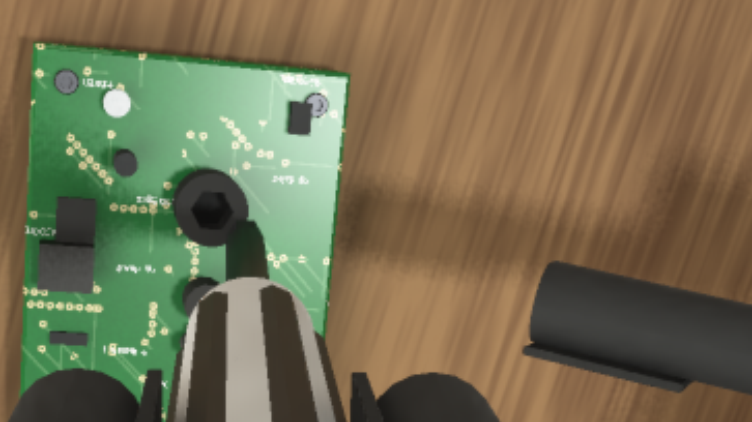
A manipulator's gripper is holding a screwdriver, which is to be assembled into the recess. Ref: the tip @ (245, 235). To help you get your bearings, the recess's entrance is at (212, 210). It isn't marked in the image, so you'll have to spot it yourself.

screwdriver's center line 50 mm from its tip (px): (248, 295)
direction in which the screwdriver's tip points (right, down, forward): [-0.08, -0.30, 0.95]

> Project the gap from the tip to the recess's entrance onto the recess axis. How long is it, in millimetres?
Unclear from nearly end-on: roughly 0 to 16 mm. A side view would help.
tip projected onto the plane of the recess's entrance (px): (244, 235)

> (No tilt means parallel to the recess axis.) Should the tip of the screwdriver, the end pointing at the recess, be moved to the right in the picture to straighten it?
No

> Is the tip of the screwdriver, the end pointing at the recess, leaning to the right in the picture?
Yes

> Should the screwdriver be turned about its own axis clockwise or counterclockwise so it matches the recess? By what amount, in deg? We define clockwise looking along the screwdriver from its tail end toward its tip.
clockwise, 4°

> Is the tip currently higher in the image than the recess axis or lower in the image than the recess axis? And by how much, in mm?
lower, 4.2 mm

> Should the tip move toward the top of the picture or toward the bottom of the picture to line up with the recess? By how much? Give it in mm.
up, 4.2 mm

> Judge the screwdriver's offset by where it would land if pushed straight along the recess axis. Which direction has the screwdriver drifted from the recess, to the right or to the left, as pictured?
It has drifted to the right.

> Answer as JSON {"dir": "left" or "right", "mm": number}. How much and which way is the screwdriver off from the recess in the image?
{"dir": "right", "mm": 5.2}
